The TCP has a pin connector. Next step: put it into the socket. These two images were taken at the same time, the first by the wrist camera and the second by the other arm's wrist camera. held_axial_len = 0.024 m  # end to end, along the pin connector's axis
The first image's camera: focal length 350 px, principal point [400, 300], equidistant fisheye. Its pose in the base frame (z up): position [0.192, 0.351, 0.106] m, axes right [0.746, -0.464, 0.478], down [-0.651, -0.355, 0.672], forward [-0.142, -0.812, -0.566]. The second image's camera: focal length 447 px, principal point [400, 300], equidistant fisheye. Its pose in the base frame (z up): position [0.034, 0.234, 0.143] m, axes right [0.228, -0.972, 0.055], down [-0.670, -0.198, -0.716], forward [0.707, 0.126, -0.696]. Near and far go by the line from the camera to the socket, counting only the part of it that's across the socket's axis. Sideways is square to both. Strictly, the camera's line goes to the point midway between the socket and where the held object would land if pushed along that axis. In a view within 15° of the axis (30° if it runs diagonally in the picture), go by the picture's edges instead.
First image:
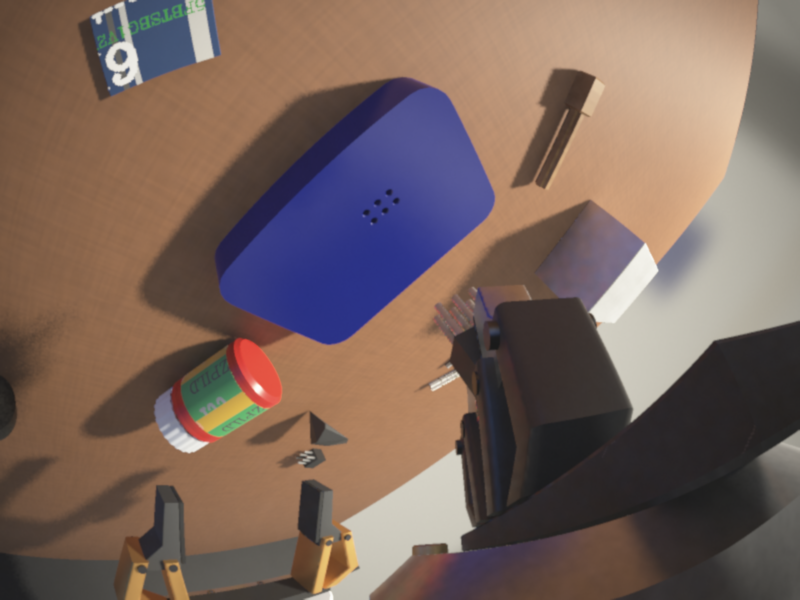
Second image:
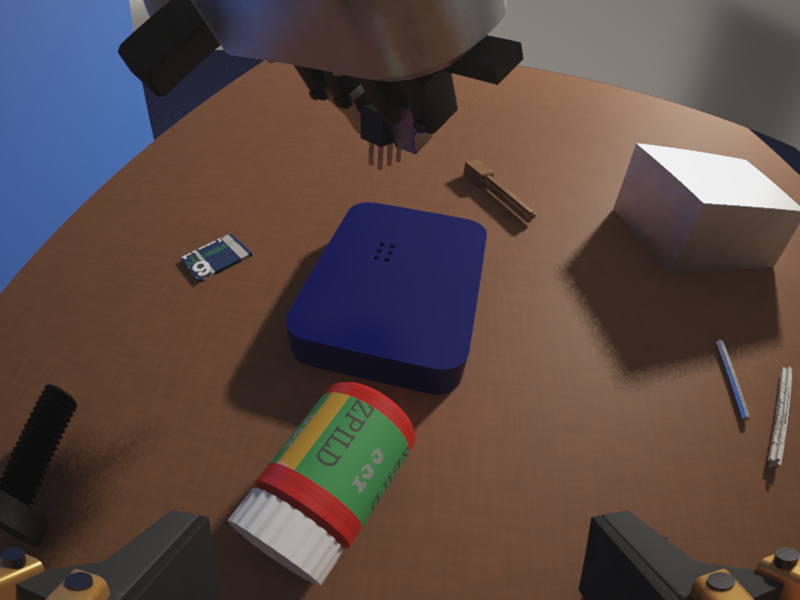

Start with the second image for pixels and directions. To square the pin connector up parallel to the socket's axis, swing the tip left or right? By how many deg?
0.5 degrees right
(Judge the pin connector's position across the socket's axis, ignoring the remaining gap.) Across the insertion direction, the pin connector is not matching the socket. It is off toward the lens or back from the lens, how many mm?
Toward the lens, 2.1 mm.
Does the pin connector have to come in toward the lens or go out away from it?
out
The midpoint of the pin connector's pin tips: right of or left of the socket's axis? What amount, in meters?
0.0013 m left
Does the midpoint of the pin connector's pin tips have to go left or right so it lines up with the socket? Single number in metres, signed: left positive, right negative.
-0.0013
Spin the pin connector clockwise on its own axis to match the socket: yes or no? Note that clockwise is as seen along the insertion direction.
no
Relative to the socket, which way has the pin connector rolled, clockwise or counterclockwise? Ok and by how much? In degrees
30.2 degrees clockwise
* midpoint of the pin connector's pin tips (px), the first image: [453, 303]
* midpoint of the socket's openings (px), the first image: [381, 207]
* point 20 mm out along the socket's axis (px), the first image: [410, 240]
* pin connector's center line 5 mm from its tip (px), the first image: [464, 317]
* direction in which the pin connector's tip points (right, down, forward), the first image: [-0.48, -0.68, 0.56]
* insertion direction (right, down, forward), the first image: [-0.48, -0.67, 0.57]
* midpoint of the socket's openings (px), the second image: [384, 251]
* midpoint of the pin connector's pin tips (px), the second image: [384, 162]
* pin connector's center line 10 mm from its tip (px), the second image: [385, 139]
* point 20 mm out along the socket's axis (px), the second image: [385, 215]
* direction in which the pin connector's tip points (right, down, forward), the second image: [-0.06, 0.71, 0.70]
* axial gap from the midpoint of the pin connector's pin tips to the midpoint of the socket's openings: 0.0464 m
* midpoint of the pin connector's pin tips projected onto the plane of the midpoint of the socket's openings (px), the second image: [381, 254]
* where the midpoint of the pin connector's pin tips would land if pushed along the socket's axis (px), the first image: [375, 210]
